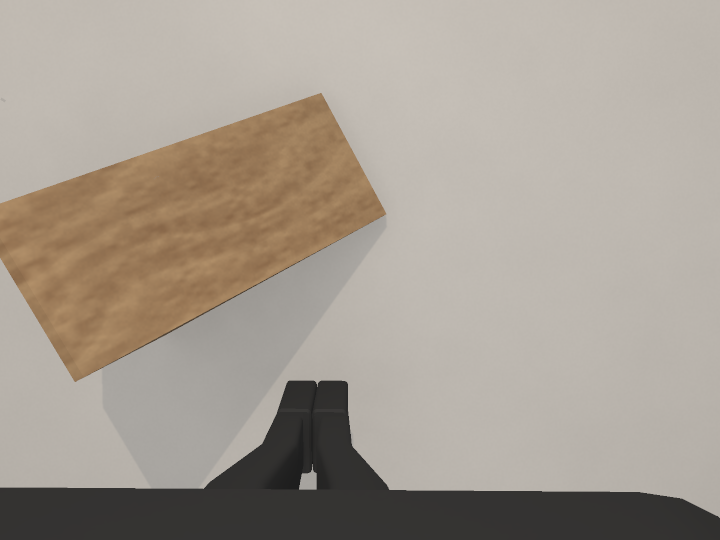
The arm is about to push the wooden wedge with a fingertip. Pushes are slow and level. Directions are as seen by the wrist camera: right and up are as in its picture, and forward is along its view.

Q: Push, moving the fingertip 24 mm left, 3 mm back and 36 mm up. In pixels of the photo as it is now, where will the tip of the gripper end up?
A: [219, 270]

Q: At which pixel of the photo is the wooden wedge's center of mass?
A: [191, 235]

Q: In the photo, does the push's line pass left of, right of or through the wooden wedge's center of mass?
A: Through it

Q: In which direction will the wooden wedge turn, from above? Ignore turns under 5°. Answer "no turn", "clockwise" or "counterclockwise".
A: no turn

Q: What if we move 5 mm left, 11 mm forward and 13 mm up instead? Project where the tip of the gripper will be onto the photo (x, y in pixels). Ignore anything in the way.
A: [303, 351]

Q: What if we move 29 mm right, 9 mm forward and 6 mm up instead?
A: [427, 377]

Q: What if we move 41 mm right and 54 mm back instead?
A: [571, 519]

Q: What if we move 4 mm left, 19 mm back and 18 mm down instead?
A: [292, 518]
